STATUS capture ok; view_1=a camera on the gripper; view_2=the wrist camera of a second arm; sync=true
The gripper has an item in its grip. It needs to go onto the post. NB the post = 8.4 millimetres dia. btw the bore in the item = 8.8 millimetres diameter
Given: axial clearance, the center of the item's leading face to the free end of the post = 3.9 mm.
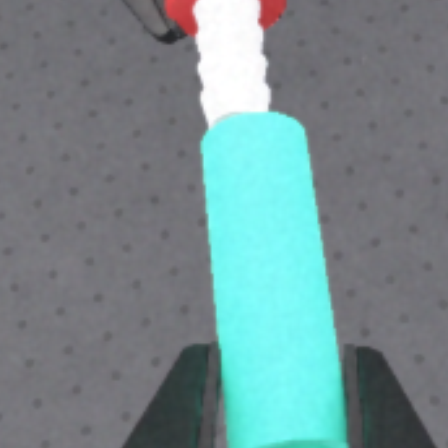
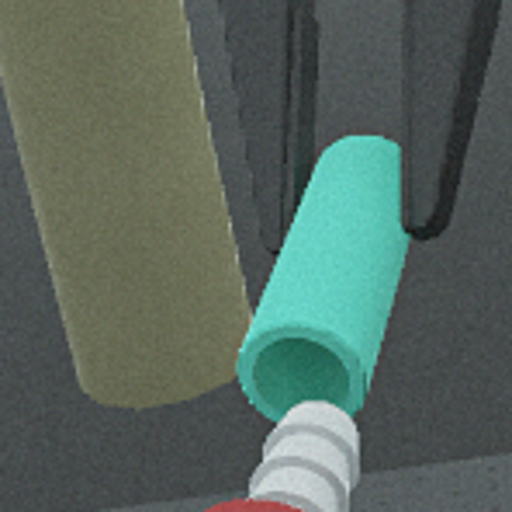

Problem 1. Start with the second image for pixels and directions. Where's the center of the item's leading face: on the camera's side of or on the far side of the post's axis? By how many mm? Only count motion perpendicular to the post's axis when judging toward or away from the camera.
camera's side, 1.6 mm

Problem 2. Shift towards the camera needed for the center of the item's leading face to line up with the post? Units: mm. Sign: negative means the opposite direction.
-1.6

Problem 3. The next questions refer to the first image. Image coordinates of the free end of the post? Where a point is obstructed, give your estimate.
(238, 125)

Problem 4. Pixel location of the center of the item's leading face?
(253, 138)

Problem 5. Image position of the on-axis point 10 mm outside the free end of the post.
(245, 201)

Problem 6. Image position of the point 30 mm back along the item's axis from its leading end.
(284, 401)

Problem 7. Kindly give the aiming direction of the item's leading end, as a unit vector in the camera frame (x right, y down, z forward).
[-0.11, -0.78, 0.62]

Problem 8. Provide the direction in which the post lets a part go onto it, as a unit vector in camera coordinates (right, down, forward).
[-0.10, -0.78, 0.62]

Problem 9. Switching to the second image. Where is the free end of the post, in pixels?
(320, 432)

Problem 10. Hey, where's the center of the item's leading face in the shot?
(301, 379)

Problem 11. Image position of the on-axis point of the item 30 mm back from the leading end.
(359, 209)

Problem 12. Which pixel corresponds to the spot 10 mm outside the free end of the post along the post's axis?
(342, 364)

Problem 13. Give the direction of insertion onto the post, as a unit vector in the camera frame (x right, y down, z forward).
[-0.26, 0.44, -0.86]

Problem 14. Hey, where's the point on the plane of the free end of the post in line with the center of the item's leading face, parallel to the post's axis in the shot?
(291, 406)

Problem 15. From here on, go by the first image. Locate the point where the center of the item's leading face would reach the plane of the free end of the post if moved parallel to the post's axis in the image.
(250, 110)

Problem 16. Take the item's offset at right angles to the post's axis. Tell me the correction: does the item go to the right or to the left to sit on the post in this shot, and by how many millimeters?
To the left, 1.6 millimeters

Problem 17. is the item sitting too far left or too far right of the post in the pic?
too far right
